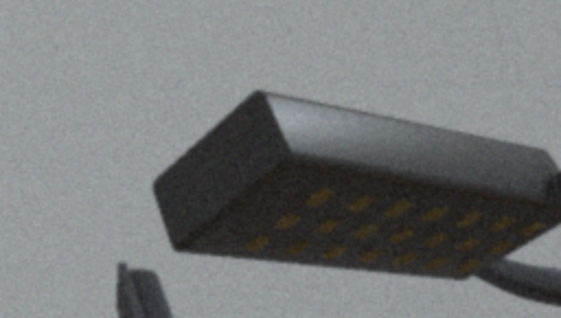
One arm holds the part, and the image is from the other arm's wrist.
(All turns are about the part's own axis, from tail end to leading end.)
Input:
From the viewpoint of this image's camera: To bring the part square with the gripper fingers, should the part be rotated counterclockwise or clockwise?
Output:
Clockwise

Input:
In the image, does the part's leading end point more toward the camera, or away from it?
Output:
Toward
